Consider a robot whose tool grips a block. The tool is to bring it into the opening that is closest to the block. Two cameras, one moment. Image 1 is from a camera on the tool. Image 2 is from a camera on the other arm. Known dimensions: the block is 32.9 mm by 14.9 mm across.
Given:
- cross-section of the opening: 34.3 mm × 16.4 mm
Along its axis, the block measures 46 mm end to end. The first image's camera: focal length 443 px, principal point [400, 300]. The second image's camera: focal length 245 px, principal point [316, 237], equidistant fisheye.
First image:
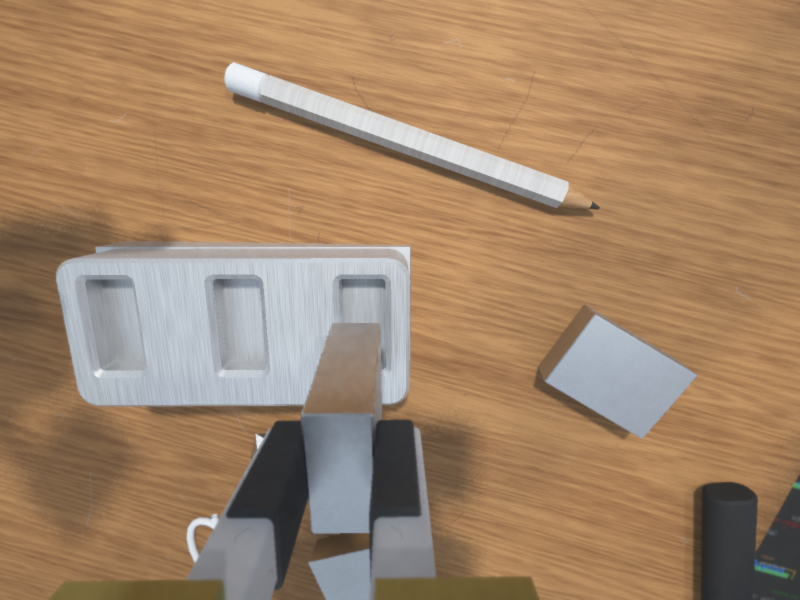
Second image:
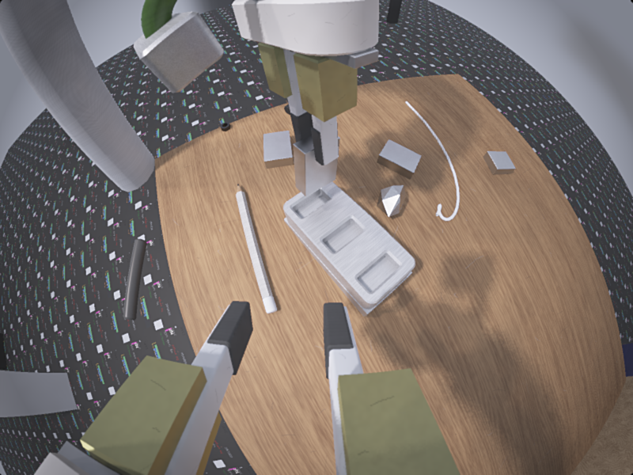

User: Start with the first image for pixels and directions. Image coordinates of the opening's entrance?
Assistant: [362, 327]
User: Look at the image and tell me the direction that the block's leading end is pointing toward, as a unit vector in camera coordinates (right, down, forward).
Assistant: [-0.01, -0.36, 0.93]
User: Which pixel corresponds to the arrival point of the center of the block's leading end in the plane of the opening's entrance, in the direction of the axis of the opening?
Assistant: [362, 346]
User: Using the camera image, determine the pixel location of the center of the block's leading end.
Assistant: [357, 370]
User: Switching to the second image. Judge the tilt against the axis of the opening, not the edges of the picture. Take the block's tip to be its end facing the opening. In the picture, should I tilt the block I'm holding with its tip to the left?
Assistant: No
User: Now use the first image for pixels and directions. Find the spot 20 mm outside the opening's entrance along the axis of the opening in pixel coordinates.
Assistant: [358, 346]
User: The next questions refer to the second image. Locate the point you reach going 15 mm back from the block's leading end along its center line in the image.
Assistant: [316, 170]
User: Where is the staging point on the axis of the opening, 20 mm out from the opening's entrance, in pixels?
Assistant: [309, 188]
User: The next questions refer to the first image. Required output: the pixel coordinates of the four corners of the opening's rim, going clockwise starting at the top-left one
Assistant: [338, 280], [385, 279], [386, 371], [341, 371]
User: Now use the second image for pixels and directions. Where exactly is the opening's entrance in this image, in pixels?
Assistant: [311, 201]
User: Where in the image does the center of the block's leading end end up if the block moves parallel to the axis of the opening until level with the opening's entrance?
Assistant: [317, 197]
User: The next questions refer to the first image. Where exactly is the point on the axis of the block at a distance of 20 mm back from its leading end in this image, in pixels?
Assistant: [351, 408]
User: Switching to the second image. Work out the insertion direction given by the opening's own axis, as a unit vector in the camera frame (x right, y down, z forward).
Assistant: [0.07, 0.45, 0.89]
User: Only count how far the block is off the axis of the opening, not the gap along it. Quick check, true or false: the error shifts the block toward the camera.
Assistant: False
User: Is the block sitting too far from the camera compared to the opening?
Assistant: Yes
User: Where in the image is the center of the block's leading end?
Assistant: [315, 183]
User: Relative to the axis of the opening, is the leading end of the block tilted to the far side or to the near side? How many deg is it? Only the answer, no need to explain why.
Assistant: 3 degrees to the near side
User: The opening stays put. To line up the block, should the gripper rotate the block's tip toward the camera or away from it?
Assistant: Rotate the tip 3° away from the camera.
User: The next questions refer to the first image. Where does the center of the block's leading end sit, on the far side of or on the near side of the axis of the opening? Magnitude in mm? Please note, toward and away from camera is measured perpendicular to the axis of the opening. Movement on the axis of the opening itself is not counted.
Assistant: 7.1 mm to the far side
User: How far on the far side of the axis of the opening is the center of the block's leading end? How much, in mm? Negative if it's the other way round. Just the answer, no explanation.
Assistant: 7.1
